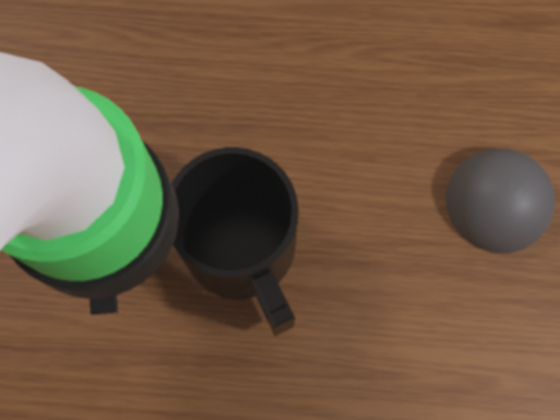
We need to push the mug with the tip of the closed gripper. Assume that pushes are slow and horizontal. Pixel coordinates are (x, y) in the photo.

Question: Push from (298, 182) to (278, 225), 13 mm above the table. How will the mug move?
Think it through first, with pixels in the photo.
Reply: In the photo, it goes mostly down.
The center of mass is at (241, 240). Projected to the push's height, it's at (242, 248).
The push's line passes right of the center of mass.
Pushing down, right of the center of mass, turns it clockwise.
Answer: It slides, and turns clockwise by about 15° (seen from above).
